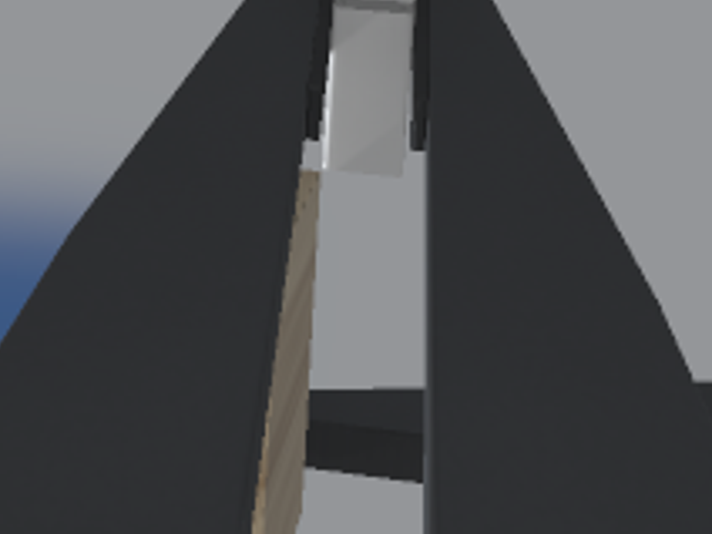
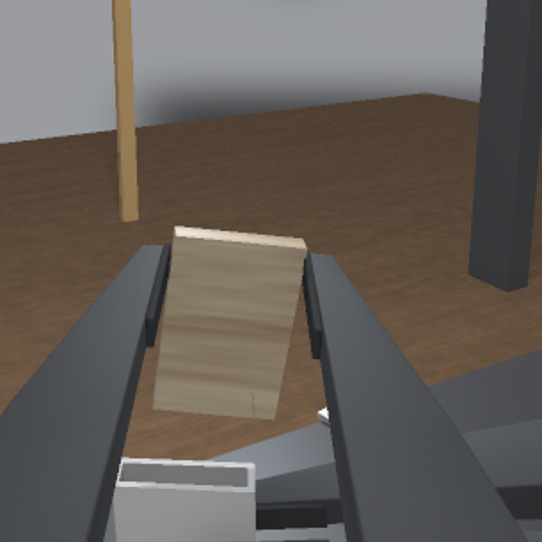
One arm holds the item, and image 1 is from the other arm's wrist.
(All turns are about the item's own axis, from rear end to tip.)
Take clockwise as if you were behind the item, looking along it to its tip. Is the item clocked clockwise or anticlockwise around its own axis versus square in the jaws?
Anticlockwise
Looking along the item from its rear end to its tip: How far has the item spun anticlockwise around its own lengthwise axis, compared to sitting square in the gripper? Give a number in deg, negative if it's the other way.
+6
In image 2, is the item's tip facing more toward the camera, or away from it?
Away
